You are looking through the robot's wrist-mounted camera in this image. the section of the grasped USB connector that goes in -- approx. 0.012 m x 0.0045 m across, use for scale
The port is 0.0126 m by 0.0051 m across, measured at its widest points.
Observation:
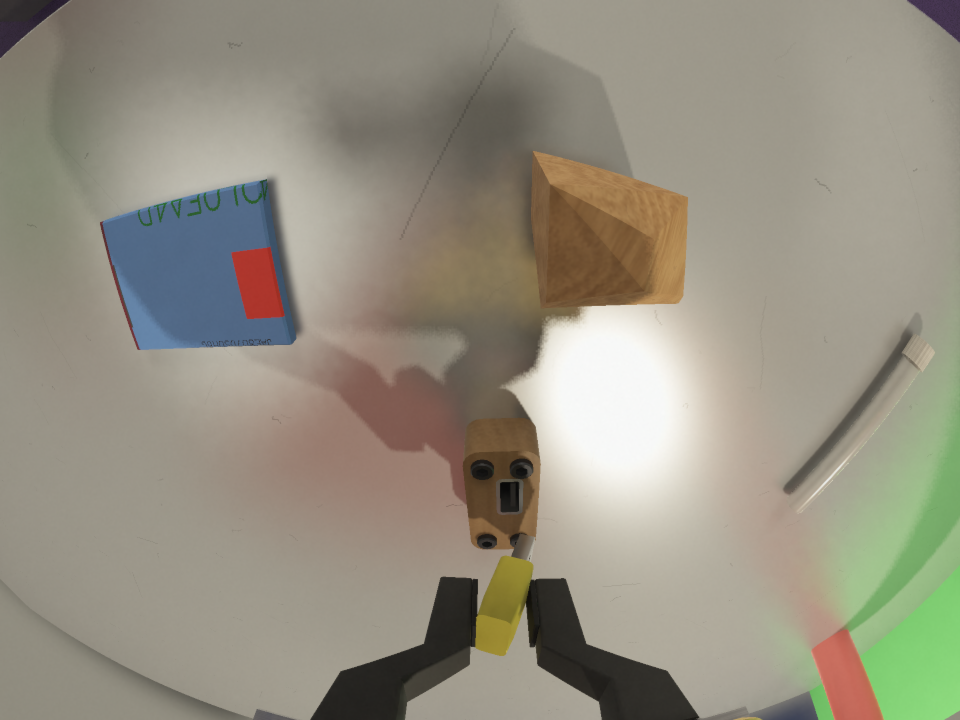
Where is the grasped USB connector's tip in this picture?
[525, 549]
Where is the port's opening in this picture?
[509, 497]
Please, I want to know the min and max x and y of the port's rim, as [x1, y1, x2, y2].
[499, 481, 519, 512]
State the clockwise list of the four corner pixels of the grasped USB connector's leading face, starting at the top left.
[520, 532], [535, 536], [530, 565], [515, 561]
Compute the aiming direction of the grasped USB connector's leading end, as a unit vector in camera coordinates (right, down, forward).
[0.31, -0.31, 0.90]
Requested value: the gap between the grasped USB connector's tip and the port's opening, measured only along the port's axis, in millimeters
6
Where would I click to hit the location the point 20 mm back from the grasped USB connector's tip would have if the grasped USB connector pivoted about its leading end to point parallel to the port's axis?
[528, 610]
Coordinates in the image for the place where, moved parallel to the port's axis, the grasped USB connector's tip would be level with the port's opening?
[524, 532]
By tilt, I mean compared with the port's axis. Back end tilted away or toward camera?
toward
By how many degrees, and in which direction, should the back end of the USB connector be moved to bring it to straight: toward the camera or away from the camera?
13°, away from the camera
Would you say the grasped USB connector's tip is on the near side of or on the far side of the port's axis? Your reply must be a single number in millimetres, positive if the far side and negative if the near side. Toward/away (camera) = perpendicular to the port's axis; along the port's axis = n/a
16
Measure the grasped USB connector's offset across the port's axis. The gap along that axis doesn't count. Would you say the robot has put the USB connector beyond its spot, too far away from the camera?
Yes
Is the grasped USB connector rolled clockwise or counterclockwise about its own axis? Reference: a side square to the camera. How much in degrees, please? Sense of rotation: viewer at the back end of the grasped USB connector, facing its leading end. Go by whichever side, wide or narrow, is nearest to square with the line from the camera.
7° counterclockwise
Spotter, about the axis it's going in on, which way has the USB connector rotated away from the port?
Clockwise
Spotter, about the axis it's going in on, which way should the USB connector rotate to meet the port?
Counterclockwise
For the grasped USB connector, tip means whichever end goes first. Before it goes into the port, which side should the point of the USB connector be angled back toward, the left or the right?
It should be angled back toward the left.
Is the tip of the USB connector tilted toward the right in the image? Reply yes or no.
yes
